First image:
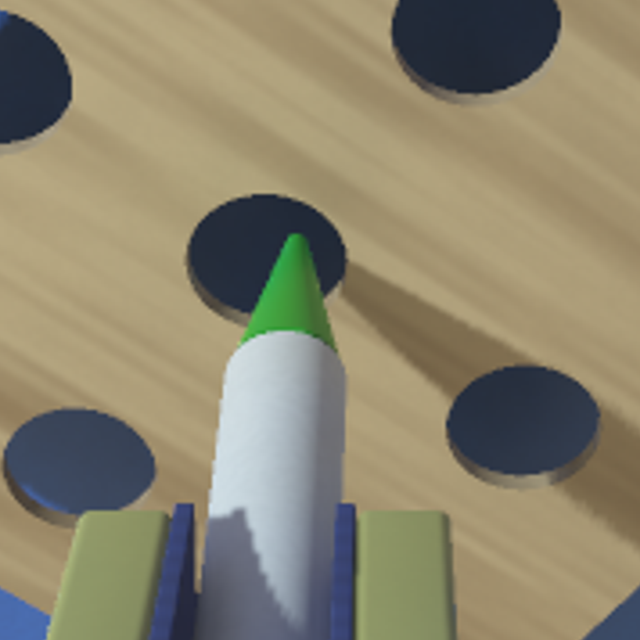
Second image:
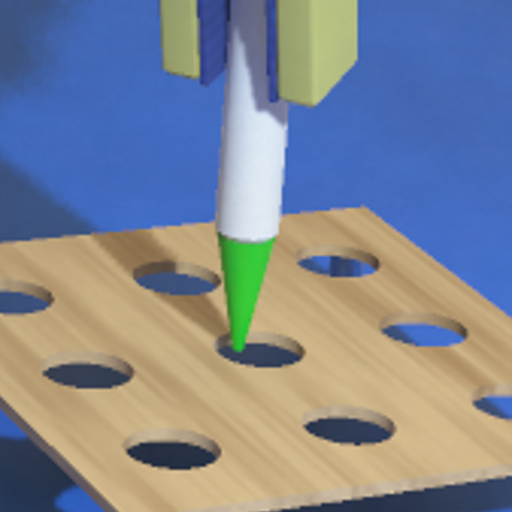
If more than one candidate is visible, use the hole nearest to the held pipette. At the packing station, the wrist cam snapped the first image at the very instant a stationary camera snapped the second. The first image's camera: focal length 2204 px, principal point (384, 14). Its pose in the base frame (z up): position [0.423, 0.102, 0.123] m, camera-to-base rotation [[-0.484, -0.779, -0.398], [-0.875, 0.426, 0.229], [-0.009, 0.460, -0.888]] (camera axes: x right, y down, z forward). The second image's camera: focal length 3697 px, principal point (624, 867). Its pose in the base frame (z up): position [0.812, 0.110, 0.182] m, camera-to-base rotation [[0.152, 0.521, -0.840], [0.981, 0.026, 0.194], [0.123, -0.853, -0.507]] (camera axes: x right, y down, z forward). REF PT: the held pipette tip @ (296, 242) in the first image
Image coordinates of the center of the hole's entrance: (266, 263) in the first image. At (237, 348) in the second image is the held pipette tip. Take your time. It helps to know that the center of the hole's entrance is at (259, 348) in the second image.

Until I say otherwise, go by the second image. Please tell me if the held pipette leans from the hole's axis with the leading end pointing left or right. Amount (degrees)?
0 degrees
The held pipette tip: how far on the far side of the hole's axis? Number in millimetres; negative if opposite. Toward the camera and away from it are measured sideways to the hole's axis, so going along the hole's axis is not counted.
-0.9
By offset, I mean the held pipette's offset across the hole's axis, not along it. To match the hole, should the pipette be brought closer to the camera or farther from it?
Farther
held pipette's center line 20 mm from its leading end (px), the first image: (284, 403)
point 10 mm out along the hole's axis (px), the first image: (259, 339)
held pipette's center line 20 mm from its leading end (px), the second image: (248, 210)
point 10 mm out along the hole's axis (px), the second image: (265, 280)
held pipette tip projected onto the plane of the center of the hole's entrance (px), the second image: (237, 349)
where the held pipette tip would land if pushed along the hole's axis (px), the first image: (297, 241)
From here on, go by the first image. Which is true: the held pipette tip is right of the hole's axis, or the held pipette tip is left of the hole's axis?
right
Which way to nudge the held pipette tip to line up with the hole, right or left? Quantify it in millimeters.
2.2 mm left
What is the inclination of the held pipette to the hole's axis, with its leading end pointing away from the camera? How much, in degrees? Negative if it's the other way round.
0
